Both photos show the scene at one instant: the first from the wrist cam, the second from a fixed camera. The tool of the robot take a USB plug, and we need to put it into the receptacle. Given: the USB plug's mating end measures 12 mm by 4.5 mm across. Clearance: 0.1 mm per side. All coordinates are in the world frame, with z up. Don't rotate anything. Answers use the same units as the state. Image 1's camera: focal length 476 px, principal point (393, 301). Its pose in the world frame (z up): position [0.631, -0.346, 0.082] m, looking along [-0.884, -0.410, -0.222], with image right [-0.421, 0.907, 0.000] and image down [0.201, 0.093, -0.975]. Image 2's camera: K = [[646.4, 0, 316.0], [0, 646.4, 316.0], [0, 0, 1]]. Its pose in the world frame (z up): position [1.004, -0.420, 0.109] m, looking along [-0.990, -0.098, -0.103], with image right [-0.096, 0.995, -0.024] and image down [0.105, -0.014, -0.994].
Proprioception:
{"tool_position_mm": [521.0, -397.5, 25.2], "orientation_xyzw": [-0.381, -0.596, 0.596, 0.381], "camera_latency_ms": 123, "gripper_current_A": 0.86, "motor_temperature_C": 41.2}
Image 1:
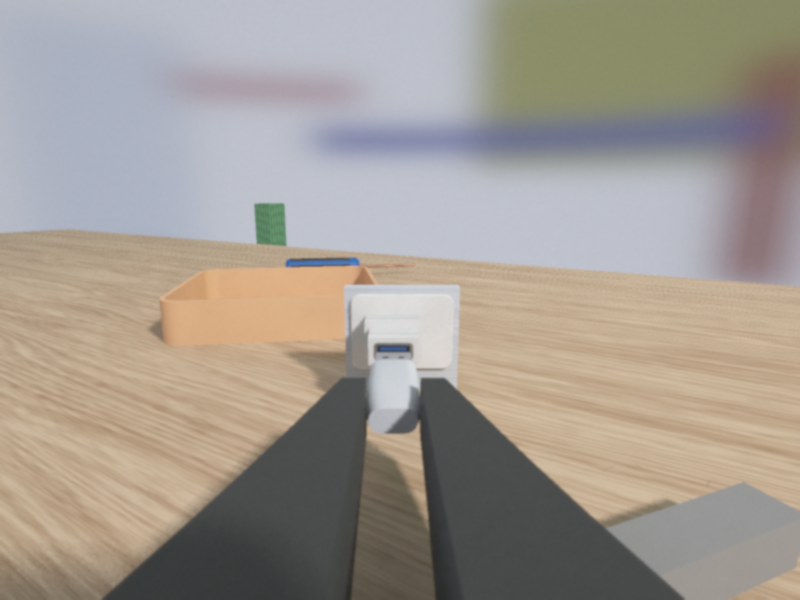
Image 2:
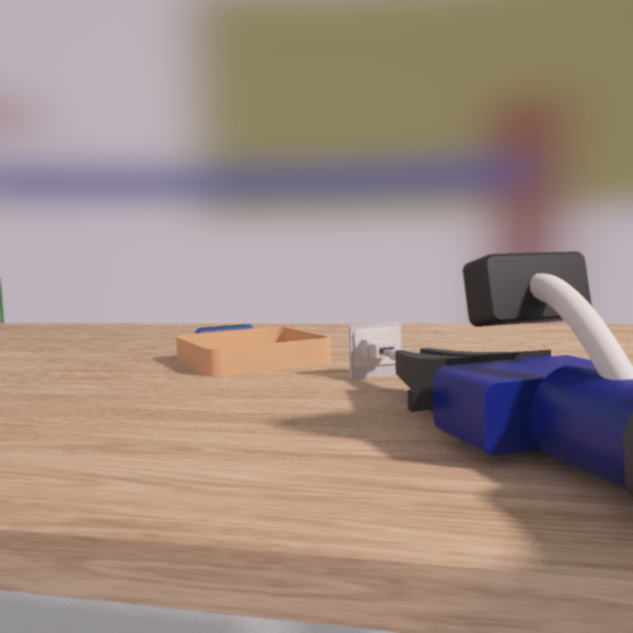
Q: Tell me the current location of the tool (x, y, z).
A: [521.0, -397.5, 25.2]

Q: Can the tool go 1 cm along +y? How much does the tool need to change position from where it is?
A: [0.0, 10.0, 0.0]

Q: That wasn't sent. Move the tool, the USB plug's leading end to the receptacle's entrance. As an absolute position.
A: [514.7, -400.4, 25.2]
